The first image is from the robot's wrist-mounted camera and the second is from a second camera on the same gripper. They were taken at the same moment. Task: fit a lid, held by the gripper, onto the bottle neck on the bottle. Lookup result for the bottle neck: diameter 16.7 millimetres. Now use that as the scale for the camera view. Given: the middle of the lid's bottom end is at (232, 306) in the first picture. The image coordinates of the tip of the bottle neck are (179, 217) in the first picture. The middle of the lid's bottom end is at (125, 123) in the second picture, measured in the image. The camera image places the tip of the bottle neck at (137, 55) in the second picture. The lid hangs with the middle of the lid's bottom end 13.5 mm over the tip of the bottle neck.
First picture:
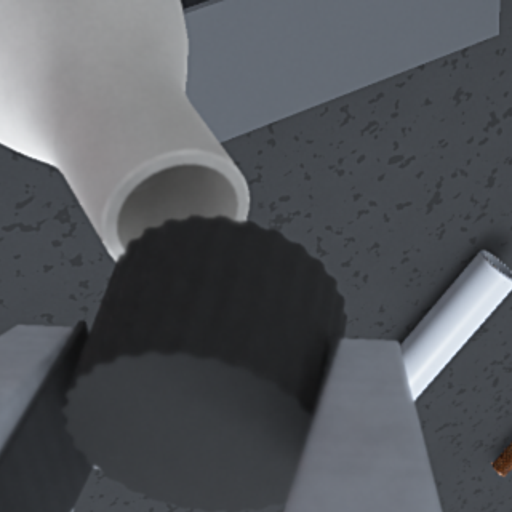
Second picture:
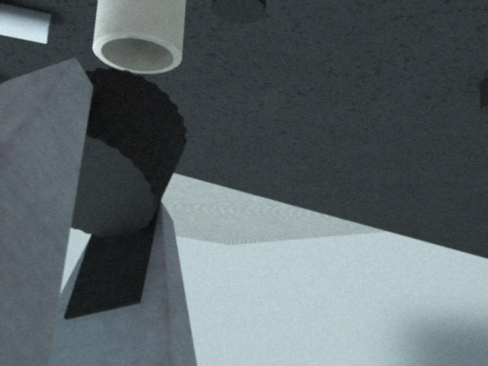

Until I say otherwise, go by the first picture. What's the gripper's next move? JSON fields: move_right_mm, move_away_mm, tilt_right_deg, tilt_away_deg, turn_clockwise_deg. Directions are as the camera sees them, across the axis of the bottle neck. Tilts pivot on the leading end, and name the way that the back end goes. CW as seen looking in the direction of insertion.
{"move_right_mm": 0.4, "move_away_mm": -1.2, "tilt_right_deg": 32, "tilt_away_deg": 13, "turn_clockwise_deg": 0}
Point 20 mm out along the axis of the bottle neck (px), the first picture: (258, 338)
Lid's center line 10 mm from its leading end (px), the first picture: (213, 378)
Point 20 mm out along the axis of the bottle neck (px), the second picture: (128, 156)
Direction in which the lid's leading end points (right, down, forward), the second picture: [0.21, -0.67, 0.71]
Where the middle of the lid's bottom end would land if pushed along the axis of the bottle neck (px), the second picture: (131, 56)
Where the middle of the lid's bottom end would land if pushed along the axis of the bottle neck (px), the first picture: (180, 227)
